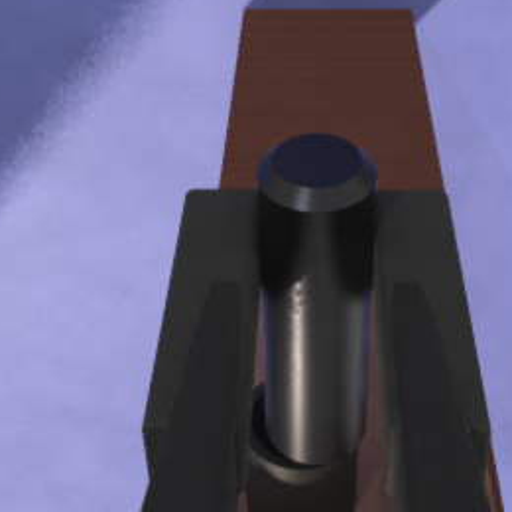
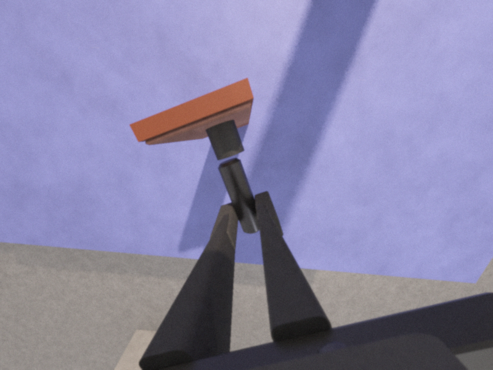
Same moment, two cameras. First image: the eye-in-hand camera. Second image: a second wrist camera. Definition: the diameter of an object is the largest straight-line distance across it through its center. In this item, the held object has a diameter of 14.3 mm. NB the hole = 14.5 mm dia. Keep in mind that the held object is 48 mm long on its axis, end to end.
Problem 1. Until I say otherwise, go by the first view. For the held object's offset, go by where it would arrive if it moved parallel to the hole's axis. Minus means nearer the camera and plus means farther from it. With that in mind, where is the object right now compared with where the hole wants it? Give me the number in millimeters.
-3.6 mm
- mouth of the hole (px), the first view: (300, 417)
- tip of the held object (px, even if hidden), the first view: (316, 428)
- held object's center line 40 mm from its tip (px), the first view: (316, 209)
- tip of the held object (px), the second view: (228, 160)
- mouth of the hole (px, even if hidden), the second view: (231, 155)
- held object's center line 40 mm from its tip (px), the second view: (250, 219)
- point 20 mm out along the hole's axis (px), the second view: (242, 185)
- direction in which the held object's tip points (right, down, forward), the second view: [-0.33, -0.90, -0.28]
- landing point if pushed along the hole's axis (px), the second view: (226, 157)
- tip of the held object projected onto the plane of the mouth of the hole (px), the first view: (316, 438)
